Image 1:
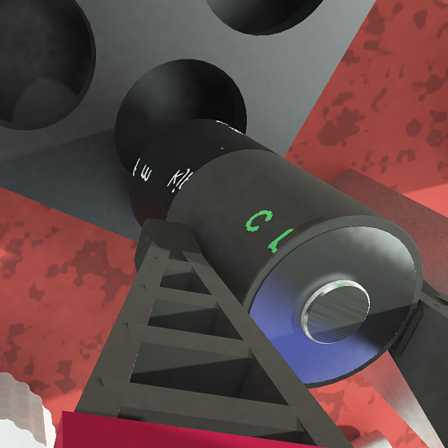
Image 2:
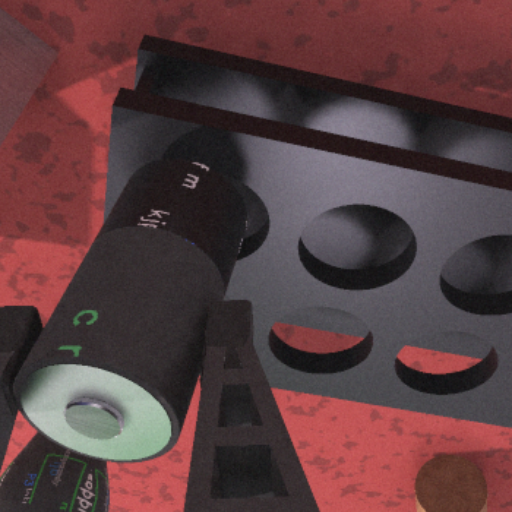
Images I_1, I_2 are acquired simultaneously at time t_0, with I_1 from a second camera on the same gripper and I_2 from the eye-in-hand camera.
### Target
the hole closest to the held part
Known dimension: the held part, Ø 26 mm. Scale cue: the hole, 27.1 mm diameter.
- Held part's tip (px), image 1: (192, 184)
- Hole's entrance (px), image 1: (181, 130)
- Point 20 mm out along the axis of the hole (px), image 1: (210, 153)
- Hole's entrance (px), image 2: (208, 220)
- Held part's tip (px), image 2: (186, 209)
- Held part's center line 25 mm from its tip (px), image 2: (148, 296)
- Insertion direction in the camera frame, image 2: [0.03, -0.63, 0.77]
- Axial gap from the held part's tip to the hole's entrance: 6.7 mm
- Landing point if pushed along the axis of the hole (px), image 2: (191, 188)
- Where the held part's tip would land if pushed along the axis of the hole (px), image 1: (183, 175)

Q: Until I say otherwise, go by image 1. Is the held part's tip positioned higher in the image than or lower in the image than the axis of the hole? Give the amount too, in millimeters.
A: 9.3 mm lower

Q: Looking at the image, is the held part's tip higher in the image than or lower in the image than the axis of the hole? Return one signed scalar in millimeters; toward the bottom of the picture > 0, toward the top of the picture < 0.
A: +9.3

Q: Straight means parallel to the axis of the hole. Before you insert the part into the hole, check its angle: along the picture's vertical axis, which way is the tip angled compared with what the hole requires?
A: Up

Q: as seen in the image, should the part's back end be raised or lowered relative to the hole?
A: it should be raised.

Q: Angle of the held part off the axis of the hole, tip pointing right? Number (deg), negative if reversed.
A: -6

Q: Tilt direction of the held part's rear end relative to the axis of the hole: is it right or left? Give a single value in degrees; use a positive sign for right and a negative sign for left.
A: +6

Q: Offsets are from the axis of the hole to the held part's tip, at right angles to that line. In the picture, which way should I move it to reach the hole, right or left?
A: left

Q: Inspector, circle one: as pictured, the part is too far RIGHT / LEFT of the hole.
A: Right

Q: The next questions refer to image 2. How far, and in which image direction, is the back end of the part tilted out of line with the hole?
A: 6° to the left
